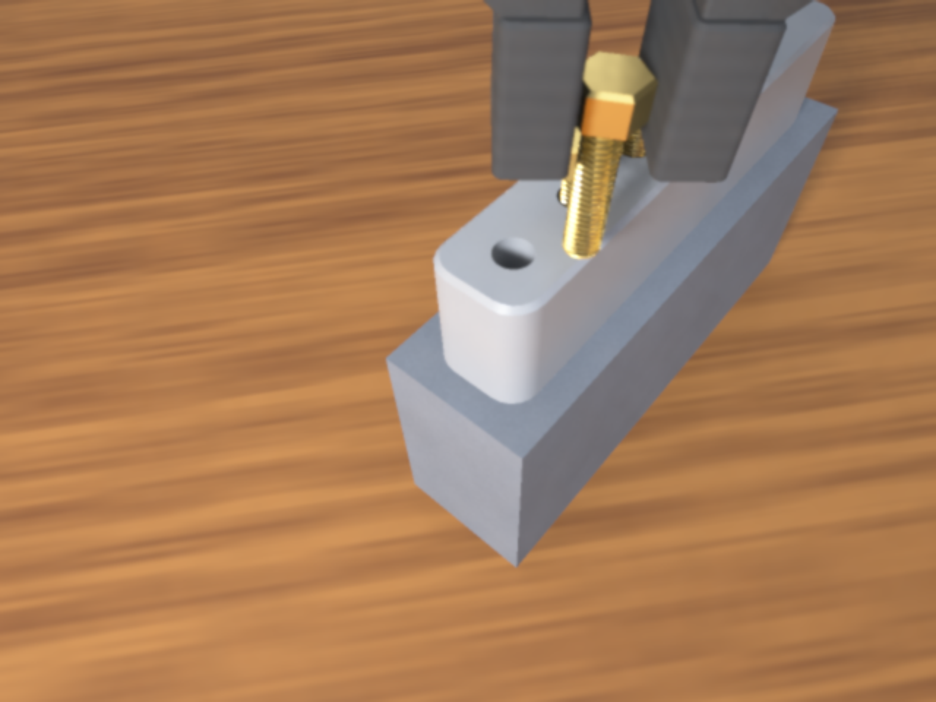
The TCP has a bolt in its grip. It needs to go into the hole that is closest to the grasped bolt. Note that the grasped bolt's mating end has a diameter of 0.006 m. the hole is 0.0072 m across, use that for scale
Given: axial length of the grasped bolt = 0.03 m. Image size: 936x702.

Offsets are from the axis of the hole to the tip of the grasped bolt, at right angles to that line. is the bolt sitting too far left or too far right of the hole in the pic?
too far right
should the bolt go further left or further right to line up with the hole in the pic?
further left
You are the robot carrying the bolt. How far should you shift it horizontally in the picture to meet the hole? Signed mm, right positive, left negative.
-10.5 mm
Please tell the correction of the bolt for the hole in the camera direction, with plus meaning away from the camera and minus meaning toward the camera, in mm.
+1.3 mm
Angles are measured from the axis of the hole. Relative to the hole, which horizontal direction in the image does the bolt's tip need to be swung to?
Right
